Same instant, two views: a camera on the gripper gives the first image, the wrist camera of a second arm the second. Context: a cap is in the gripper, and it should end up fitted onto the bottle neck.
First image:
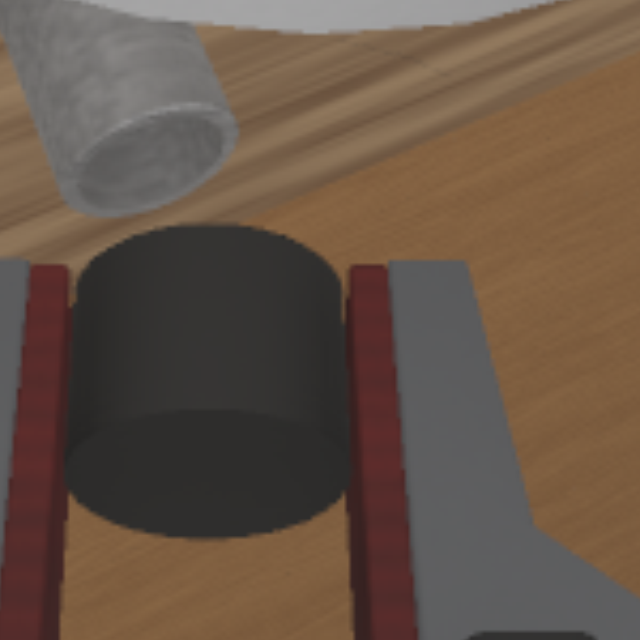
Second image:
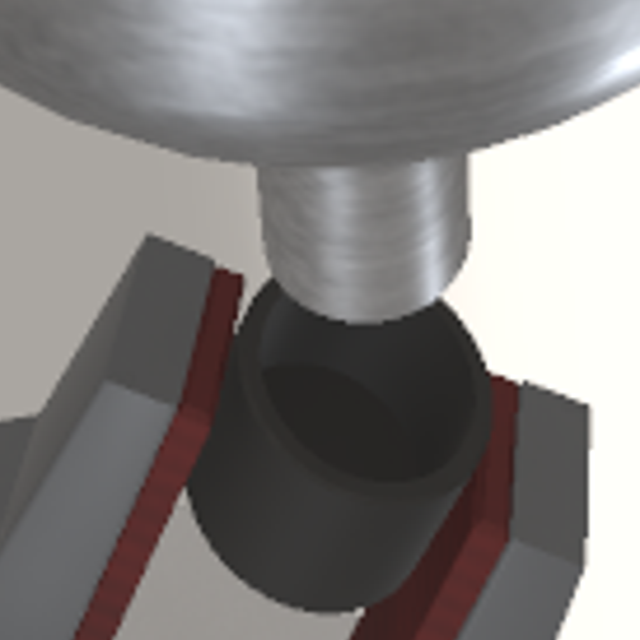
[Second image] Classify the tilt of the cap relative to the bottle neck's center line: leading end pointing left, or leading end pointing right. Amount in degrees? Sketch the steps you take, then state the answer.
Leading end at [368, 371]
10 mm back along its center line: [319, 460]
If it were straight, that would be at [374, 466]
The difference has a component of 54.1 px left
At about 15.03 px/mm, that's 54.1 / 15.03 = 3.6 mm
Its back end leans asin(3.6 / 10) = 21° that way, so its leading end points right
Answer: 21 degrees right
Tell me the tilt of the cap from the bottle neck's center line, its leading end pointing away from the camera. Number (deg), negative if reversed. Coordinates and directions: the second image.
-2
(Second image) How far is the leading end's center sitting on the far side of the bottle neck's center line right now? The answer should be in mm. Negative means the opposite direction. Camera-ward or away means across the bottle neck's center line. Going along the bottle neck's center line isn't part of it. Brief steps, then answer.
The second image: leading end at [368, 371], bottle neck at [366, 233]
The first image: leading end at [208, 293], bottle neck at [151, 164]
Let g be the gap along the axis, d the offset away from the second image's camera, and s the offset to the right in the second image
s ≈ -0.4 mm
In the second image it looks 8.3 mm out along the axis: 0.61 g - 0.79 d = 8.3
In the first image it looks 9.1 mm out along the axis: 0.88 g + 0.44 d + 0.19 s = 9.1
Solving: g = 11.3 mm, d = -1.8 mm
Answer: -1.8
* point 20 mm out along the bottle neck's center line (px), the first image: [257, 425]
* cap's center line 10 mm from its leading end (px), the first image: [207, 438]
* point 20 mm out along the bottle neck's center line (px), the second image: [378, 429]
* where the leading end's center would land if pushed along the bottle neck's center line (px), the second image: [361, 257]
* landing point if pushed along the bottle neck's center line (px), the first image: [151, 150]
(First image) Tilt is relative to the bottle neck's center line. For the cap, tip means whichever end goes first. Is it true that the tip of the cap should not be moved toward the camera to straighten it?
No
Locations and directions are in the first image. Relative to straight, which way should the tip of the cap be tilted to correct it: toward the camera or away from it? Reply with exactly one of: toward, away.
toward
